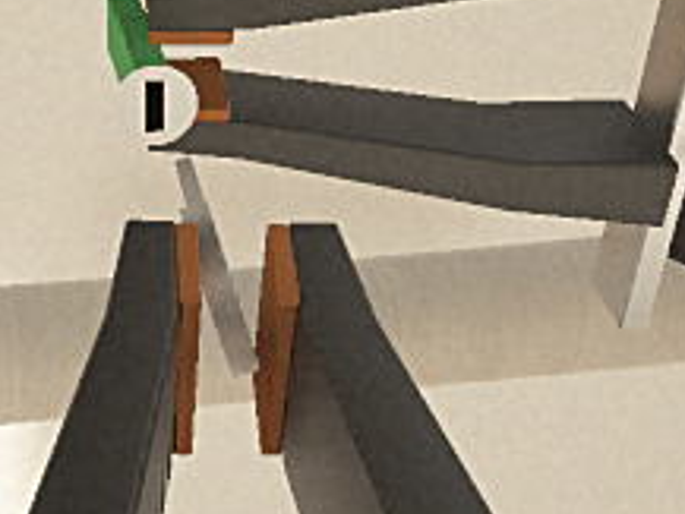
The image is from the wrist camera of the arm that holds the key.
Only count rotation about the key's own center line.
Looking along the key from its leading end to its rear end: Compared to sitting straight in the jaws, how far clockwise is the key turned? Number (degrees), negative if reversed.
18.9
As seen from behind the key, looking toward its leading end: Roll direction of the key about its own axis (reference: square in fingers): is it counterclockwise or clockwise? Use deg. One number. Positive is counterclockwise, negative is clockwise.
18.9
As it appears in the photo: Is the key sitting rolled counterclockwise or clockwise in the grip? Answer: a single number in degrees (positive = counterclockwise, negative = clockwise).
18.9
